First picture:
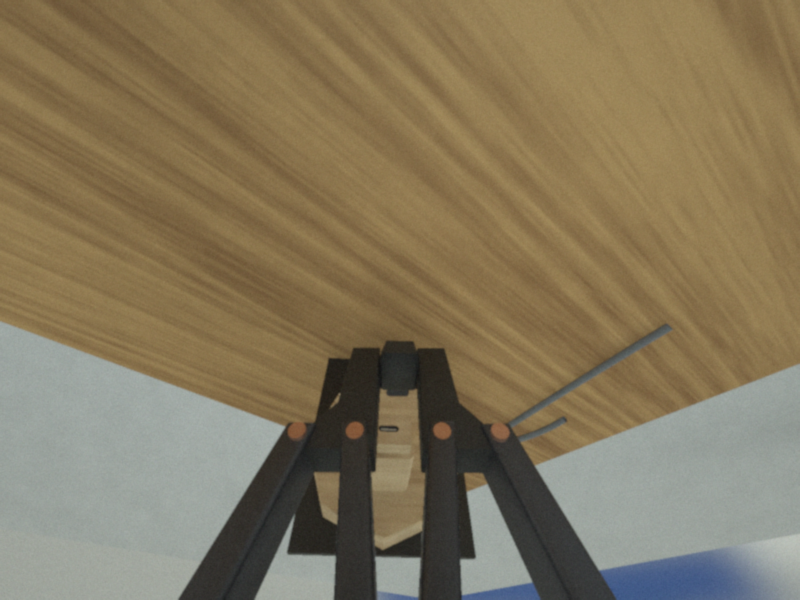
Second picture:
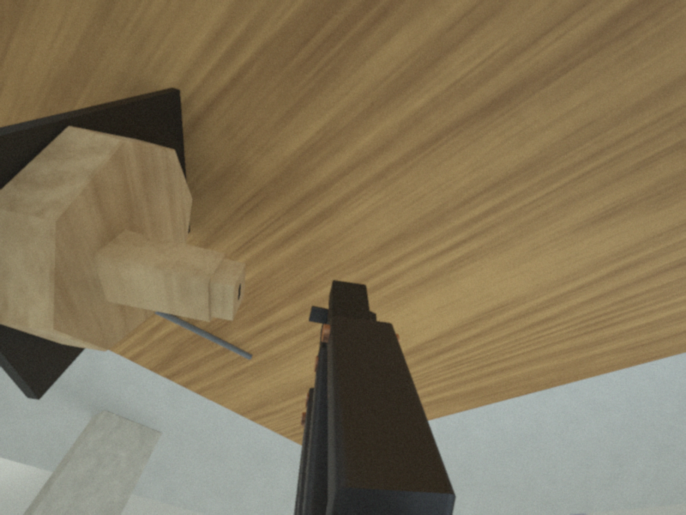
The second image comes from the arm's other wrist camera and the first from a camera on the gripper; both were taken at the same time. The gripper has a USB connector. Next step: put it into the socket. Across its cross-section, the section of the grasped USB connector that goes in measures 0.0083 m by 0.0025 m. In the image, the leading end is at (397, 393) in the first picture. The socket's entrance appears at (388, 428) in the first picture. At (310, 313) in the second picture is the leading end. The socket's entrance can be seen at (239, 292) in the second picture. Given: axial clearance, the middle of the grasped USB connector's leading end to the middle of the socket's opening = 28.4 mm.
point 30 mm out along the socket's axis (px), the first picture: (392, 387)
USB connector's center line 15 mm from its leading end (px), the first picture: (398, 368)
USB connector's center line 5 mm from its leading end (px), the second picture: (322, 315)
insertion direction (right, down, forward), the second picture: [-0.97, -0.23, -0.11]
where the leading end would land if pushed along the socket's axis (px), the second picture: (237, 298)
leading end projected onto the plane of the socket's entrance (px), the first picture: (393, 432)

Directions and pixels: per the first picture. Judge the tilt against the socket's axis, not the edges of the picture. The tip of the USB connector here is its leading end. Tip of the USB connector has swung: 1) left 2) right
2

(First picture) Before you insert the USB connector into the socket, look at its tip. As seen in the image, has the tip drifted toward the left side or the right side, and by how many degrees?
The right side, 2 degrees

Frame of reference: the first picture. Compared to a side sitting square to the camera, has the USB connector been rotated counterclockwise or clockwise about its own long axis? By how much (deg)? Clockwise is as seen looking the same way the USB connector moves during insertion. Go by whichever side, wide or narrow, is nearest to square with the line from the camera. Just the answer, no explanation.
2° counterclockwise

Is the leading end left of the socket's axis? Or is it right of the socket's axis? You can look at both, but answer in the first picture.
right

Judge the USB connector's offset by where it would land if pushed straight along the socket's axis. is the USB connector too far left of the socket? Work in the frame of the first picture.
no
